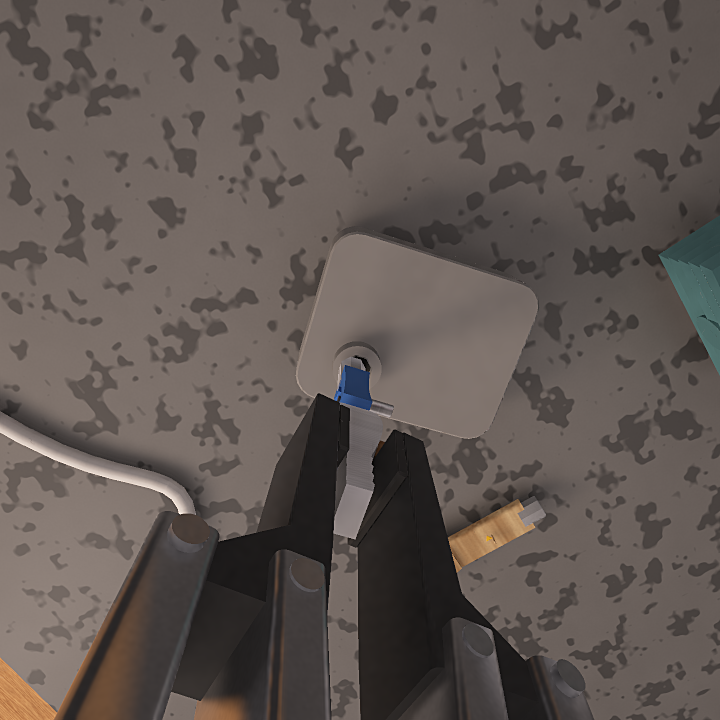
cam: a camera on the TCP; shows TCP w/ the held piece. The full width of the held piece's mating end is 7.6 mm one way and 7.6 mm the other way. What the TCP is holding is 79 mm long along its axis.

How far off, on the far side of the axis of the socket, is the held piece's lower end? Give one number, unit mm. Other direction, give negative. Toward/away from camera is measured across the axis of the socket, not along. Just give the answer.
-0.6
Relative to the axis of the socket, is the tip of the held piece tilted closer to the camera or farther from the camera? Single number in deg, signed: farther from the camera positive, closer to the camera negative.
+1
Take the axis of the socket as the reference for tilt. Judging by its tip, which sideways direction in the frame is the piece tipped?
Right
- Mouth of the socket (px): [357, 369]
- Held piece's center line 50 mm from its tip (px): [351, 439]
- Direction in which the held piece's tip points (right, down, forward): [-0.01, -0.30, 0.95]
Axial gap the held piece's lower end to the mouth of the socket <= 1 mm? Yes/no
Yes
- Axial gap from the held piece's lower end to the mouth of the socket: 0.3 mm
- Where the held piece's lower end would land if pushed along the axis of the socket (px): [352, 368]
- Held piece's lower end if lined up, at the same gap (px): [357, 369]
